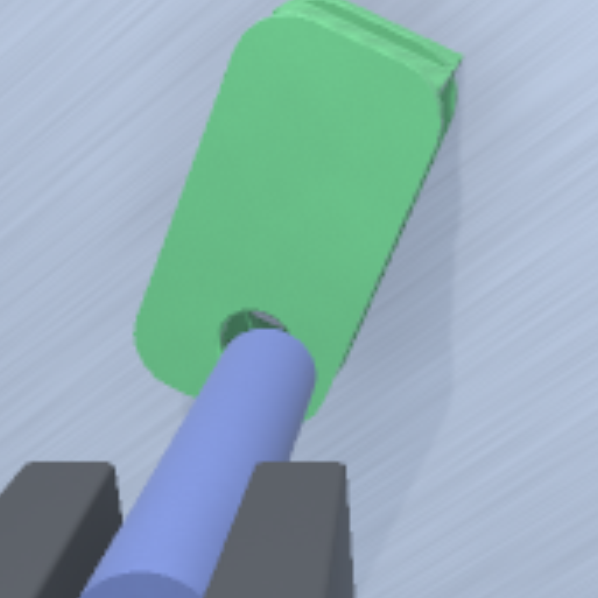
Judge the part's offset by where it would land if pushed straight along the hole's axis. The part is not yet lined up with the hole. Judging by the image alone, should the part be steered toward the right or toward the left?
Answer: Toward the left
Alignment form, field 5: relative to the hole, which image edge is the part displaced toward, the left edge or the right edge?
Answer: Right edge
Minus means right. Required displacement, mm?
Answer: 22.3 mm
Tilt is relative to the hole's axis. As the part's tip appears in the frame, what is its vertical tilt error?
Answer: Tip tilted down
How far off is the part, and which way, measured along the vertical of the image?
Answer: 23.9 mm toward the top
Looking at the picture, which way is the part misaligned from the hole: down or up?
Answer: Up
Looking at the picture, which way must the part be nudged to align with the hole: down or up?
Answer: Down
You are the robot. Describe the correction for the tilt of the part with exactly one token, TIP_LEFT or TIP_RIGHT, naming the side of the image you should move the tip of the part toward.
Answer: TIP_RIGHT
